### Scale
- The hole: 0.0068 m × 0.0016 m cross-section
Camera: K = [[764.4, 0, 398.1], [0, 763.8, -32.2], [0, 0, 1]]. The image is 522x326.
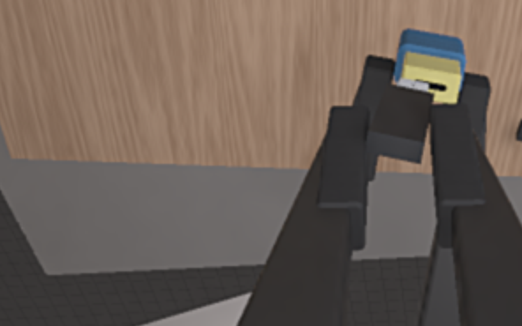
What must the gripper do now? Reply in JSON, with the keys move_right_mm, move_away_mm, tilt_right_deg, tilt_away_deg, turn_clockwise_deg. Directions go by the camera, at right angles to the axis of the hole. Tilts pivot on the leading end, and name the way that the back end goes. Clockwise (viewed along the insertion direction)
{"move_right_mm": 3.3, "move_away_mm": 0.7, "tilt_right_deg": 4, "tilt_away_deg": 1, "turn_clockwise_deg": 0}
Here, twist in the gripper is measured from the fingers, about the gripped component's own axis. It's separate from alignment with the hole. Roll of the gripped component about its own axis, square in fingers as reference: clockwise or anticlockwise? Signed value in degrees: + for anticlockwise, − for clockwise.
-11
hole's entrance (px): (430, 85)
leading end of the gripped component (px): (413, 82)
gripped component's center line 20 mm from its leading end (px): (403, 118)
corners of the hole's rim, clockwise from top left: (414, 79), (447, 84), (445, 92), (413, 86)
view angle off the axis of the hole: 19 degrees
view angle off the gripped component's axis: 19 degrees
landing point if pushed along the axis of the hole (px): (413, 82)
